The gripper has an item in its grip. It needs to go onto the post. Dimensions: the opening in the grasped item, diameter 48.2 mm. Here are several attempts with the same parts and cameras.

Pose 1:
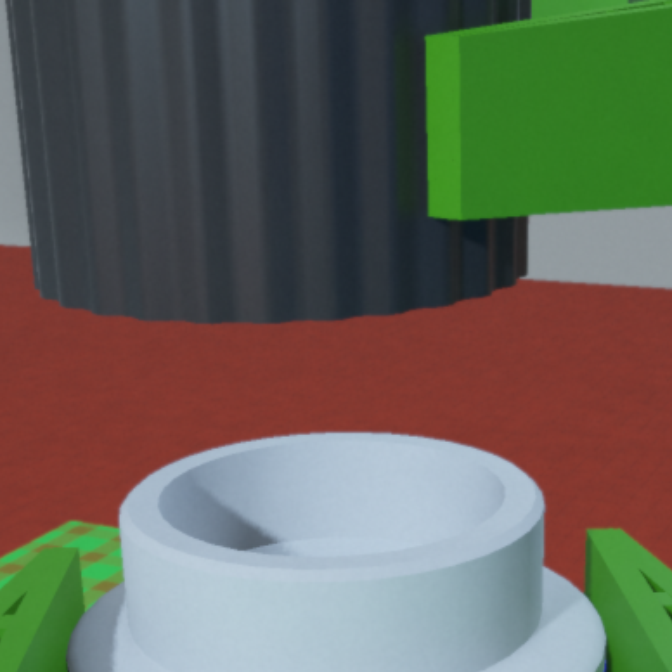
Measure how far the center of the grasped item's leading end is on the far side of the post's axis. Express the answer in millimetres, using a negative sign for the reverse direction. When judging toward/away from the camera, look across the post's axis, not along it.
5.2
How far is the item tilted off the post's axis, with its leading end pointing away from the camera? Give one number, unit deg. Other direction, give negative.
0
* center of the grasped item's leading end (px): [283, 271]
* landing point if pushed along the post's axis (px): [292, 478]
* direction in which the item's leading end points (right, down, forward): [0.02, 0.94, 0.33]

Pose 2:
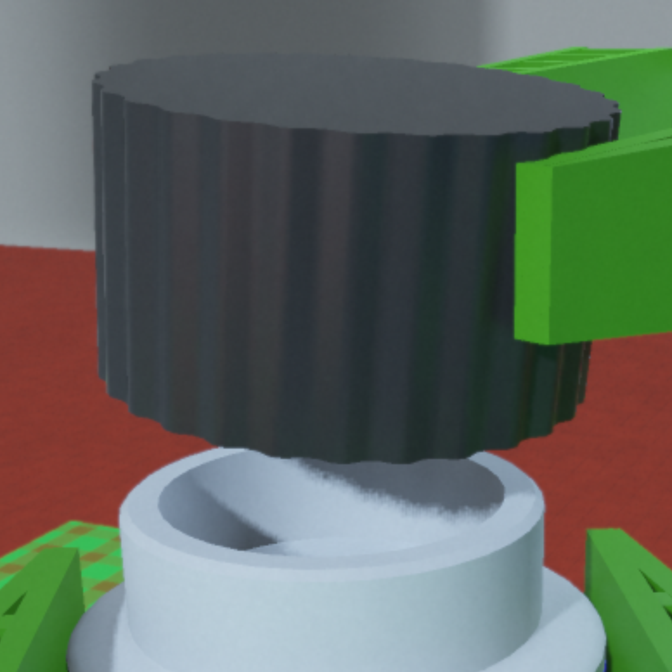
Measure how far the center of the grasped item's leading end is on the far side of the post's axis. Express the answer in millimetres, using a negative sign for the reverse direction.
3.1
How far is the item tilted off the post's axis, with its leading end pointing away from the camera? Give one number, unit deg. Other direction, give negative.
5
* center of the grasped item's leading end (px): [343, 369]
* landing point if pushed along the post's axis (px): [346, 482]
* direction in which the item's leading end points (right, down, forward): [-0.05, 0.91, 0.40]

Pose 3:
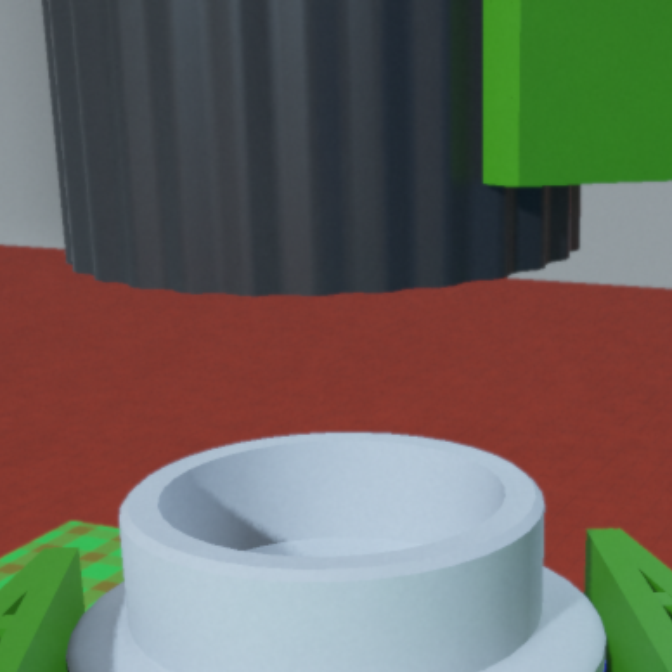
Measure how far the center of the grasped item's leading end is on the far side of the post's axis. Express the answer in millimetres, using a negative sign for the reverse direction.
0.0
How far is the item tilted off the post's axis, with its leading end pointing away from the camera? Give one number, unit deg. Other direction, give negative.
0
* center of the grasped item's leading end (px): [323, 246]
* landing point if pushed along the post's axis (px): [332, 491]
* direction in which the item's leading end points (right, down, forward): [0.03, 0.95, 0.33]

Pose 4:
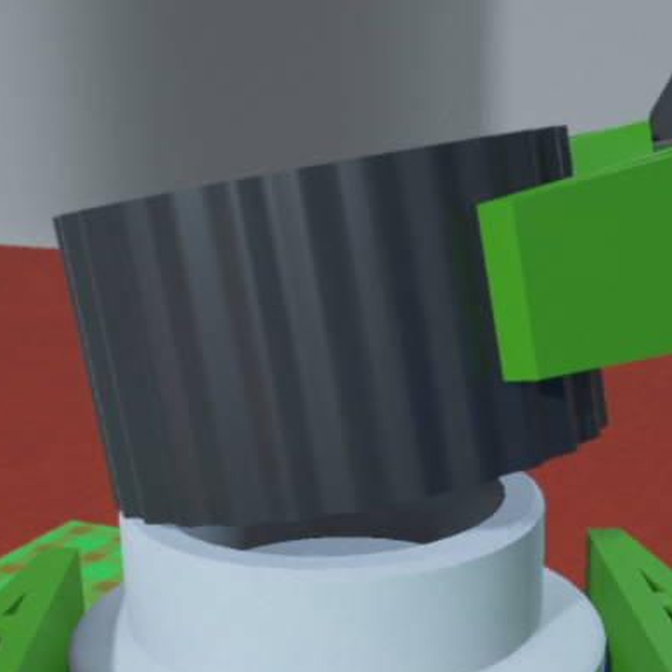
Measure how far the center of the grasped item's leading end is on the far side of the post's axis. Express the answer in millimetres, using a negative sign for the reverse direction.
-3.8
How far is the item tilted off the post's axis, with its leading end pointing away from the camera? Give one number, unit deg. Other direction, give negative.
-7
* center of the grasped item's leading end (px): [360, 456]
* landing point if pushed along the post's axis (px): [361, 502]
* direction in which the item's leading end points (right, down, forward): [0.17, 0.96, 0.20]
